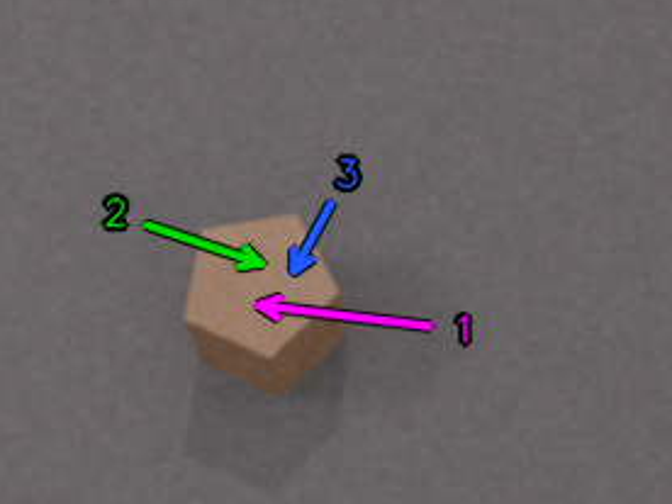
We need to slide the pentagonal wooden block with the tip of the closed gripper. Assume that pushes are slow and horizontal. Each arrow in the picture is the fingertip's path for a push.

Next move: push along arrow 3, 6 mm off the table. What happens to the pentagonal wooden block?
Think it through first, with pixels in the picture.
The push goes from [330, 203] to [293, 271].
In the picture, it goes mostly down.
The center of mass is at [264, 303]. Projected to the push's height, it's at [268, 317].
The push's line passes through the center of mass.
Pushing down, through the center of mass, slides it with almost no turn.
Answer: It slides along with almost no turn.
